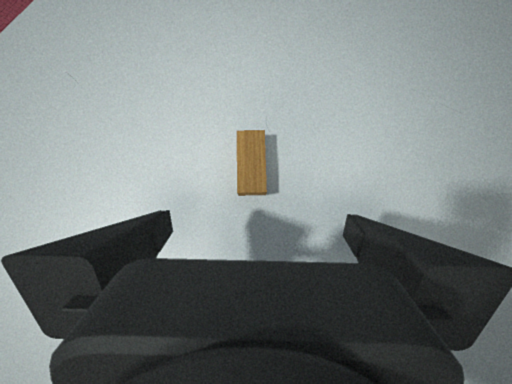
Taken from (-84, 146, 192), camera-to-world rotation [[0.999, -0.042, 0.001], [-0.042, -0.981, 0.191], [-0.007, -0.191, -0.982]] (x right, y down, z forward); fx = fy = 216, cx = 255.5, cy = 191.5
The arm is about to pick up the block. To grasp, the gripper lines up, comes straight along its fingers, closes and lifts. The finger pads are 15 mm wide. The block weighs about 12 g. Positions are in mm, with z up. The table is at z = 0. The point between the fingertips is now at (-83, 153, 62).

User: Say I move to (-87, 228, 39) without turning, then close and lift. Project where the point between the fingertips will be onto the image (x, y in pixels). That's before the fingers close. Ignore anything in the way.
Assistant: (248, 126)

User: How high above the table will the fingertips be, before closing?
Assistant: 39 mm

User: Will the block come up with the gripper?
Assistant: No

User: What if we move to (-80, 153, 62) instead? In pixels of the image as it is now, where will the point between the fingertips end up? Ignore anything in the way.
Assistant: (263, 222)
